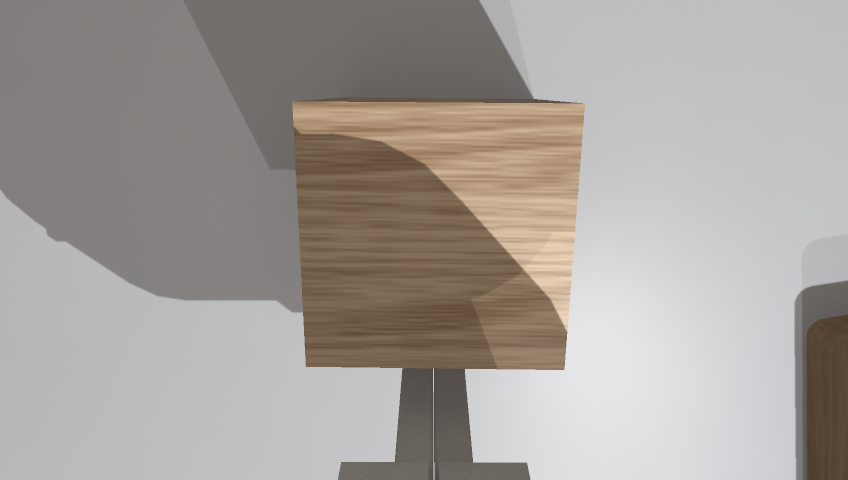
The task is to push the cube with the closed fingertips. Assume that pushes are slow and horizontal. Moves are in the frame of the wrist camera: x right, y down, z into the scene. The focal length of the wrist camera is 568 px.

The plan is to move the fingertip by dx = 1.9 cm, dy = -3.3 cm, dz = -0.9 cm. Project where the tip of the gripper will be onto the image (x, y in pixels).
[499, 257]

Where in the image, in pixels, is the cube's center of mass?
[435, 214]

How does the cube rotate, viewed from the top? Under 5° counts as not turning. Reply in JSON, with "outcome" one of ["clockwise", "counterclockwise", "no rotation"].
{"outcome": "counterclockwise"}
